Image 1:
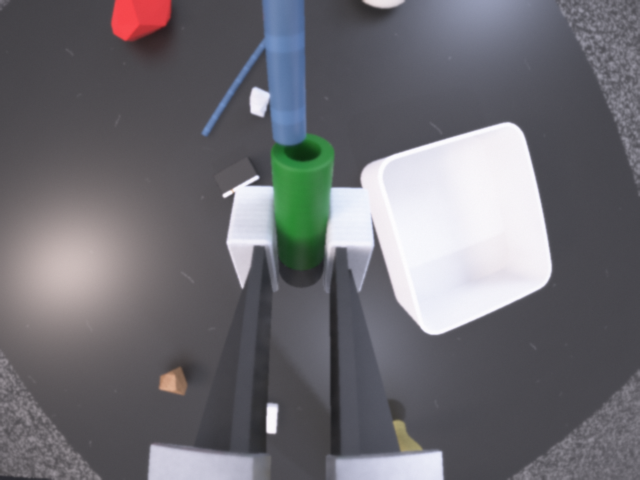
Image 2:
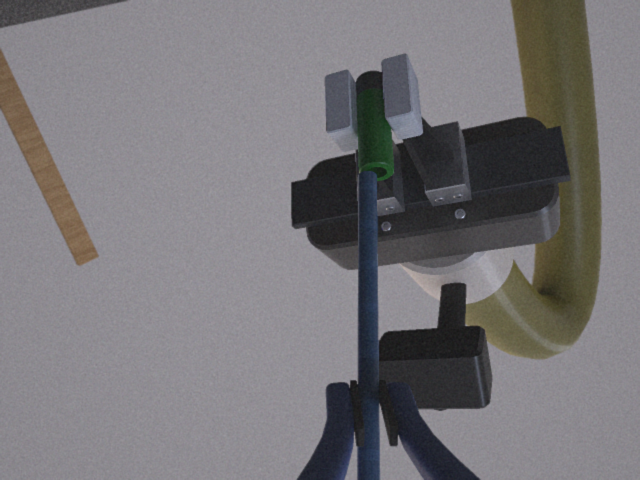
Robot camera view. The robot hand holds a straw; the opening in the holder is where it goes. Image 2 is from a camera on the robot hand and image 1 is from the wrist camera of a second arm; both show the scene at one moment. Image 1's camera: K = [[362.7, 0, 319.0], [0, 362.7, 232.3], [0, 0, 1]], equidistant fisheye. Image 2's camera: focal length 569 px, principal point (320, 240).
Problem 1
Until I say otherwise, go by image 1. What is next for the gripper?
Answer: Swing the straw's back end 2.1° to the right, pivoting on its tip. Move the straw 2.5 mm to the right and 2.2 mm nearer to the camera. Then guide it straight in.
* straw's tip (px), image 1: (289, 135)
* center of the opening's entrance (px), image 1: (302, 150)
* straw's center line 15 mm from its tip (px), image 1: (285, 62)
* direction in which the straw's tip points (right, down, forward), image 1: [-0.01, 0.63, 0.78]
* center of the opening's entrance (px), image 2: (376, 172)
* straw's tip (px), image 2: (367, 175)
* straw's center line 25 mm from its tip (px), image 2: (367, 244)
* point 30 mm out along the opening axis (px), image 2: (380, 253)
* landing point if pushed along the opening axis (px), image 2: (367, 170)
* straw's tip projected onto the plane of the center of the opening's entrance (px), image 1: (289, 143)
